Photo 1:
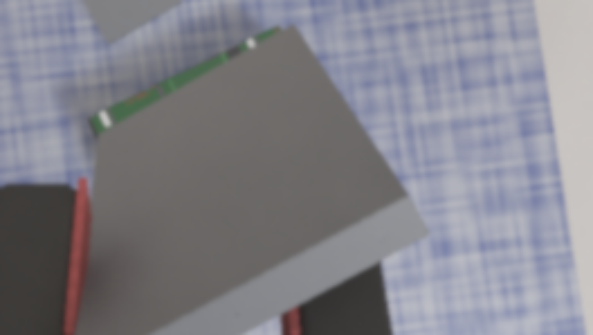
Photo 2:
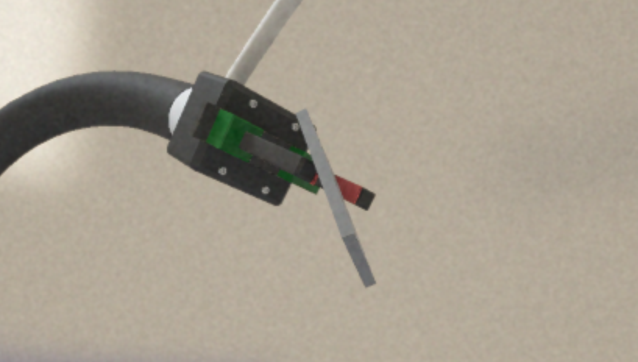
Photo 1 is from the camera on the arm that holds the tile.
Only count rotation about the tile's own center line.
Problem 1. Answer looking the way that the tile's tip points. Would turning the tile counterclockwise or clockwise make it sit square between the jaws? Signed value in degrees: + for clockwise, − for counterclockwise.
+30.2
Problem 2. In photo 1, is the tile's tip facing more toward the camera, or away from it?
away
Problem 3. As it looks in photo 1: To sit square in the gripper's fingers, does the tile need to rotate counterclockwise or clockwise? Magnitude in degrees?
30.2° clockwise
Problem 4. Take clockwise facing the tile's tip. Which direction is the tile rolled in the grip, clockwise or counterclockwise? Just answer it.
clockwise
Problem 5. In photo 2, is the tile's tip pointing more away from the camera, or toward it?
toward
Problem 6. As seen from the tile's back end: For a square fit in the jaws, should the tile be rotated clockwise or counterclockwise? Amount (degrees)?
30.2° clockwise
